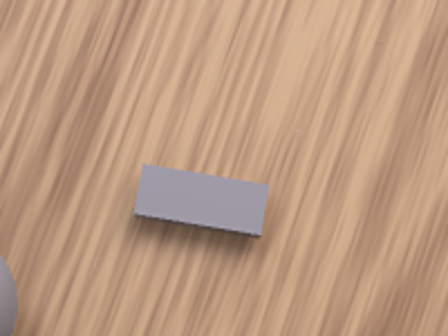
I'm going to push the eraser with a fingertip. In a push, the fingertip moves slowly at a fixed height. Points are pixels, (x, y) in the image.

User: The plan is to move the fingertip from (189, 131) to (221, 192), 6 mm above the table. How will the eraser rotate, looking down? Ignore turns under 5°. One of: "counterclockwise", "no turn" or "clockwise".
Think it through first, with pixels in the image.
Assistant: In the image, it goes mostly down.
The center of mass is at (201, 201).
The push's line passes right of the center of mass.
Pushing down, right of the center of mass, turns it clockwise.
Answer: clockwise
